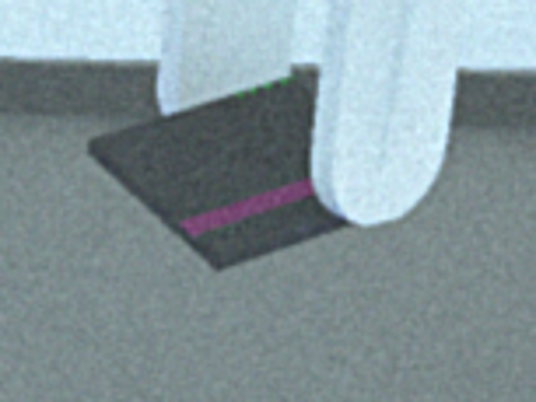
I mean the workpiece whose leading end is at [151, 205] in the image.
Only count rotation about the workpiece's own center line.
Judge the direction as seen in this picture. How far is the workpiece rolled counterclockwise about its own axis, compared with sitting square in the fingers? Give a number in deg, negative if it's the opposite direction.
-16

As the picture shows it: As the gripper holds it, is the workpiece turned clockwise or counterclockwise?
Clockwise

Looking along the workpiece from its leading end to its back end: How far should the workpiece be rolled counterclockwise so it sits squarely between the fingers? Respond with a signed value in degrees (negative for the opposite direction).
16

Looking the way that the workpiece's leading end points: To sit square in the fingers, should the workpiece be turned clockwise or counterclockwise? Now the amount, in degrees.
Clockwise, 16 deg

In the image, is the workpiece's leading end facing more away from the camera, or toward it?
Toward
